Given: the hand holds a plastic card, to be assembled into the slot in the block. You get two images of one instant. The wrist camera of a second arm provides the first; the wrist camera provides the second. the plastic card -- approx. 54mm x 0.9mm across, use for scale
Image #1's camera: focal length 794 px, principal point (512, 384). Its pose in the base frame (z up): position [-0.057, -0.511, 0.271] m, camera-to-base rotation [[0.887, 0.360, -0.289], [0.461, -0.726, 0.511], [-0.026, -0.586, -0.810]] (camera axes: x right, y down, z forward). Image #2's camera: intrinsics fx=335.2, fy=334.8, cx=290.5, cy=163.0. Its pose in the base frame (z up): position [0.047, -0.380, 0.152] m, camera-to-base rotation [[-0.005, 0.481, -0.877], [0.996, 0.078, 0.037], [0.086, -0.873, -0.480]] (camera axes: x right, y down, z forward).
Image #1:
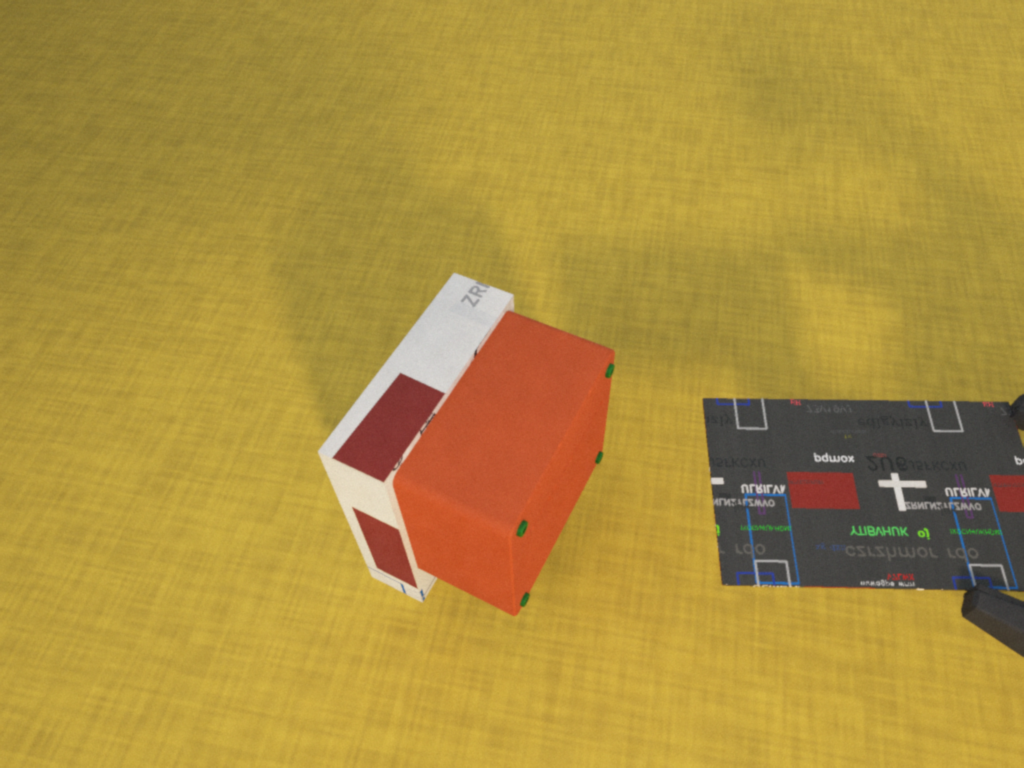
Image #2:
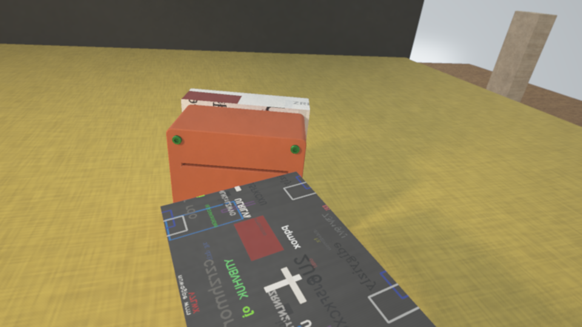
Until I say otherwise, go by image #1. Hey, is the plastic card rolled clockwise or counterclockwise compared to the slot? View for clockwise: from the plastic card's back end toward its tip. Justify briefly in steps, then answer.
Across its tip, its midline runs from (702, 402) to (721, 579)
Matched to the slot, that would run from (701, 407) to (723, 576)
So it's rolled about 6° counterclockwise
=> Counterclockwise
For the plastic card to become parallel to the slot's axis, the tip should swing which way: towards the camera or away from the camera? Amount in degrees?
Away, 13°
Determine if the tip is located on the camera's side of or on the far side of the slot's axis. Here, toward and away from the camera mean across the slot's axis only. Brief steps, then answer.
Image #1: tip at (711, 486), slot at (564, 469)
Image #2: tip at (233, 188), slot at (235, 168)
Let g be the gap along the axis, d the offset away from image #1's camera, and s the offset downward in image #1
s ≈ -11.9 mm
In image #1 it looks 38.0 mm out along the axis: 0.98 g + 0.19 d = 38.0
In image #2 it looks 1.3 mm across the axis (right is positive): 0.69 d - 0.73 s = 1.3
Solving: g = 40.9 mm, d = -10.7 mm
=> Camera's side
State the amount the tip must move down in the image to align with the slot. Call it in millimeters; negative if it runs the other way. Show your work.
Tip at (711, 486), slot at (564, 469)
Gap along the axis ≈ 40.8 mm
Pushed straight in, it lands at (574, 429)
Its miss has a component of 41.1 px up in the image
Scale that way ≈ 3.44 px/mm
Offset = 41.1 / 3.44 = 11.9 mm
=> +11.9
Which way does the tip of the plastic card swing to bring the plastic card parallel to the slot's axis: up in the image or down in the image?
Up
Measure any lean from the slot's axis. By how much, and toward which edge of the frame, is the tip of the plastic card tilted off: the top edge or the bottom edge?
22° toward the bottom edge
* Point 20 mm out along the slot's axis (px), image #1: (627, 496)
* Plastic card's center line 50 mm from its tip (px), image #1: (899, 489)
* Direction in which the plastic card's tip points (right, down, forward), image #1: [-1.00, -0.01, 0.04]
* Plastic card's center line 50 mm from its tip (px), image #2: (287, 285)
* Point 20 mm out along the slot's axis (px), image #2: (229, 190)
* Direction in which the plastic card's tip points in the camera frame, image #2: [-0.43, -0.47, 0.77]
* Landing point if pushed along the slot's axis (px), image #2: (246, 143)
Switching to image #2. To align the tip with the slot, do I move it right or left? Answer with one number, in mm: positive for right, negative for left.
-1.5
